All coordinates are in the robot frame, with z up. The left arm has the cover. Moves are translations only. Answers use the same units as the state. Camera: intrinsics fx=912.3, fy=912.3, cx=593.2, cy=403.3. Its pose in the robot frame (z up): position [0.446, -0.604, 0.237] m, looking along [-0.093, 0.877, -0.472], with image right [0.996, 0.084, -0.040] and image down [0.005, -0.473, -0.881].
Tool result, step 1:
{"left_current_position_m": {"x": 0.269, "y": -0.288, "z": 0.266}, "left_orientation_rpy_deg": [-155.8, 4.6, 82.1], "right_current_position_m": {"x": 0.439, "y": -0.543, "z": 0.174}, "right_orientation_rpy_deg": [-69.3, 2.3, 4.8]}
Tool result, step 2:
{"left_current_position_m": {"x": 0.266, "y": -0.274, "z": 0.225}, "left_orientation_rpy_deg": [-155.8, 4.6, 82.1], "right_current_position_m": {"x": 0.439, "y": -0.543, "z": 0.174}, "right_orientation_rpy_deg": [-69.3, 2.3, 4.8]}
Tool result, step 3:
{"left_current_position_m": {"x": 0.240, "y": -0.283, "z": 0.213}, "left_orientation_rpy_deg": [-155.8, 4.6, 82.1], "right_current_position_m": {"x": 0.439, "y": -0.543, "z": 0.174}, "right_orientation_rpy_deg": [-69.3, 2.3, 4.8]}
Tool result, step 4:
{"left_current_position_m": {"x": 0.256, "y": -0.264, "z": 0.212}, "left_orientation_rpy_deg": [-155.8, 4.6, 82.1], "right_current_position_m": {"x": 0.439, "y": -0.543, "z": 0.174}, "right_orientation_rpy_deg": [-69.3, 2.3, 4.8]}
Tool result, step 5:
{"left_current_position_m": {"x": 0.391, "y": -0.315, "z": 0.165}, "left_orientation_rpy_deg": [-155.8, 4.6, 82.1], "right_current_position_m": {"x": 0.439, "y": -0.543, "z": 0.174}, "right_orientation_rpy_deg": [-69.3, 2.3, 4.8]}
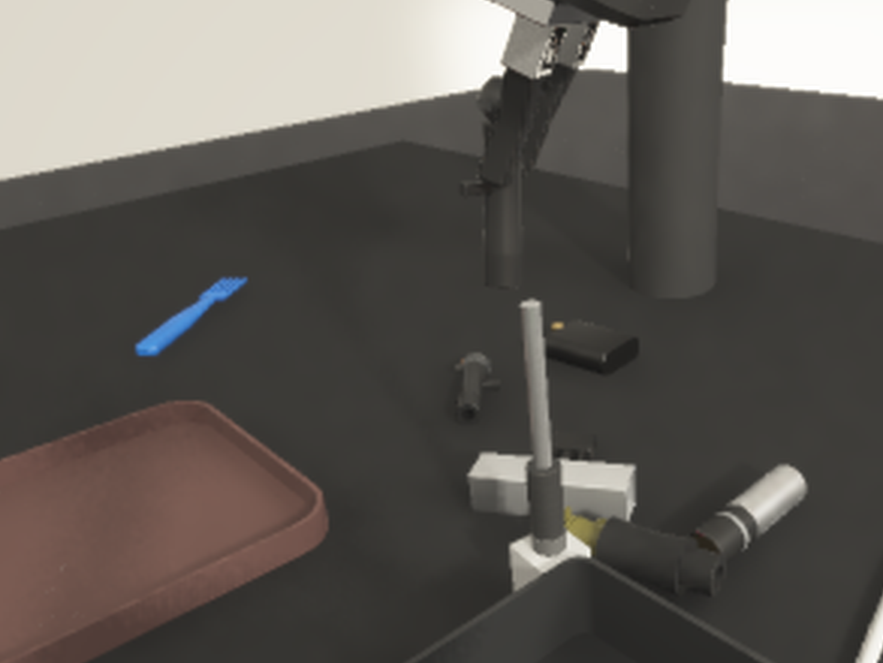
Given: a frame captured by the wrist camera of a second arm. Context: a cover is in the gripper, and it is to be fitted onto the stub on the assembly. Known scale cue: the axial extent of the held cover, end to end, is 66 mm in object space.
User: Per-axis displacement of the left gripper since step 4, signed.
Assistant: {"x": 0.135, "y": -0.051, "z": -0.047}
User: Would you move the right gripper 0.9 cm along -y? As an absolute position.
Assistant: {"x": 0.439, "y": -0.552, "z": 0.174}
